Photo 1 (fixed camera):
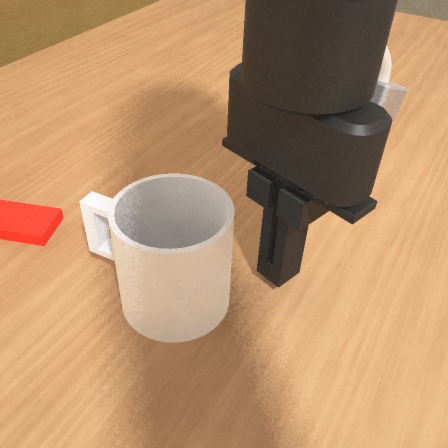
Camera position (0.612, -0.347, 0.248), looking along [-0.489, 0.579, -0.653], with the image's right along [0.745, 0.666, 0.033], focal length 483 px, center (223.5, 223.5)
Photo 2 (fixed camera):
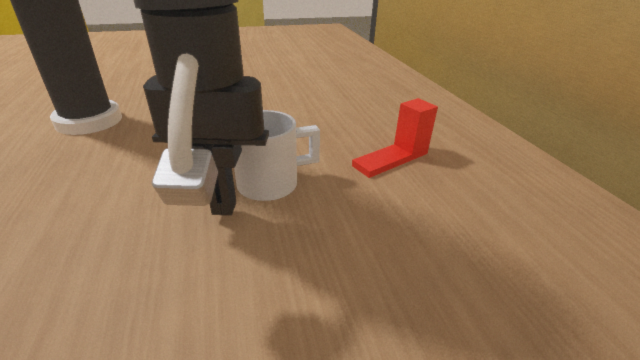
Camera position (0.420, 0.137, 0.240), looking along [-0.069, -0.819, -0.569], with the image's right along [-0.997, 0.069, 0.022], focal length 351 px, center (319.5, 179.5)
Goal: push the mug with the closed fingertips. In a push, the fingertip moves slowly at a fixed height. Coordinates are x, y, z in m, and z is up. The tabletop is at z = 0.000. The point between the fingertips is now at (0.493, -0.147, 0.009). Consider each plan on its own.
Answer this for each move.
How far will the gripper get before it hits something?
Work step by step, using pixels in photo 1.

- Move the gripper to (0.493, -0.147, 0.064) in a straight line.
Path of the gripper's tip: (277, 272) to (287, 209)
Height above the table: 0.009 m to 0.064 m
Nothing is in the way.
Answer: All the way

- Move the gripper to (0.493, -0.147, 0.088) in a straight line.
Path of the gripper's tip: (277, 272) to (292, 176)
Height above the table: 0.009 m to 0.088 m
Nothing is in the way.
Answer: All the way

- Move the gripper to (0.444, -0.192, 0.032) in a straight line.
Path of the gripper's tip: (277, 272) to (179, 246)
Height above the table: 0.009 m to 0.032 m
After 0.018 m, a finger hits the mug at (223, 190).
Answer: About 0.018 m

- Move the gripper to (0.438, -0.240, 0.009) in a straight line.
Path of the gripper's tip: (277, 272) to (119, 306)
Height above the table: 0.009 m to 0.009 m
After 0.015 m, a finger hits the mug at (223, 191).
Answer: About 0.015 m
